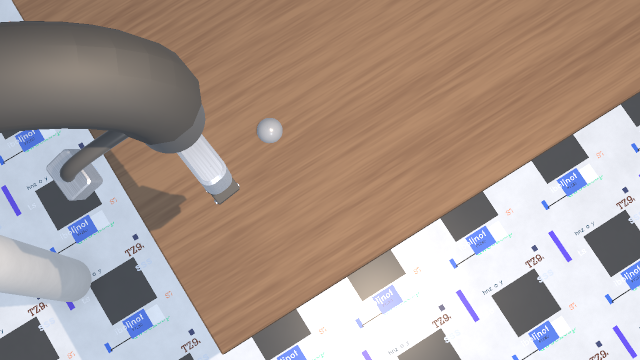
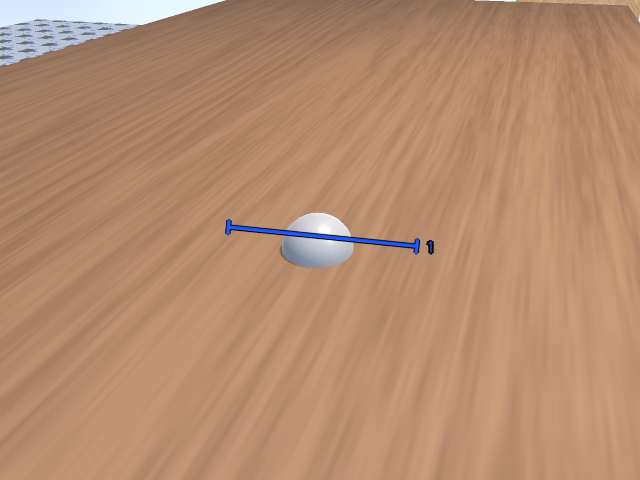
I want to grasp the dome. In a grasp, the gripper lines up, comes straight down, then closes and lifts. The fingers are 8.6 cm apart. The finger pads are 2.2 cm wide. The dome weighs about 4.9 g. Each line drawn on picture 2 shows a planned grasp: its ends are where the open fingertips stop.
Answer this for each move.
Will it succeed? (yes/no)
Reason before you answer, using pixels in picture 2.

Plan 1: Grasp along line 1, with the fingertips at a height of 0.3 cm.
Open fingertips: [228, 227] and [416, 246]
Way in: clear.
The fingers overlap it by 1.2 cm from their tips.
Width at the pads: 3.0 cm
Once gripped, the pads press on it about 15° from head-on.
Weight: about 4.9 g
Center of mass: [317, 236], 0.4 cm horizontally from the middle of where it's gripped
The pads can hold that.
Answer: yes
